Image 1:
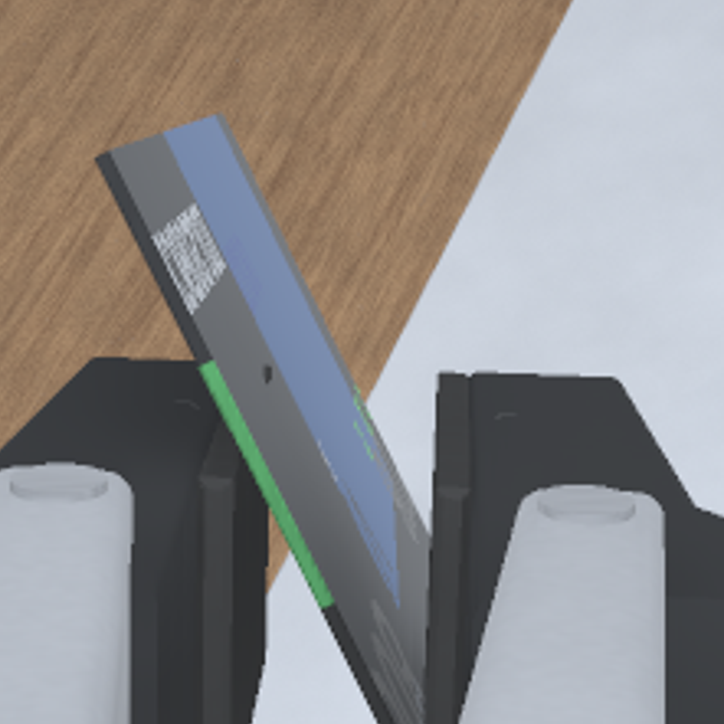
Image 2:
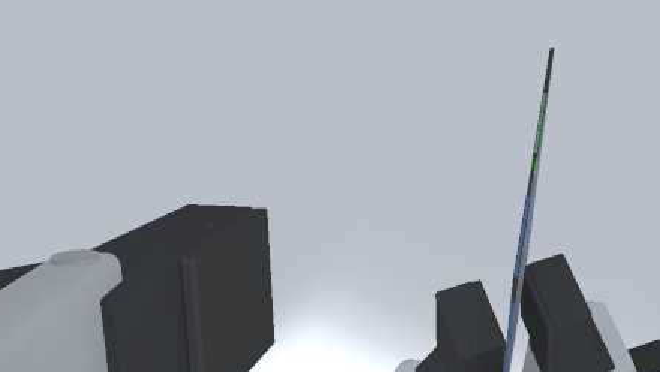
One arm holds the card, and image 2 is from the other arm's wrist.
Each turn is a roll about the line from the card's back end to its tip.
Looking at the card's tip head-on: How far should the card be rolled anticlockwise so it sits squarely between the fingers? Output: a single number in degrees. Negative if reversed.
28
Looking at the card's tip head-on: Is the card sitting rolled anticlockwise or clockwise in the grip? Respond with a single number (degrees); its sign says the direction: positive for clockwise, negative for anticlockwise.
28
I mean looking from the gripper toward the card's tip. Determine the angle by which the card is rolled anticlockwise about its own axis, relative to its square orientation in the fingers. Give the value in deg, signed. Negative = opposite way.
28
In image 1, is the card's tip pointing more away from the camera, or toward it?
Away
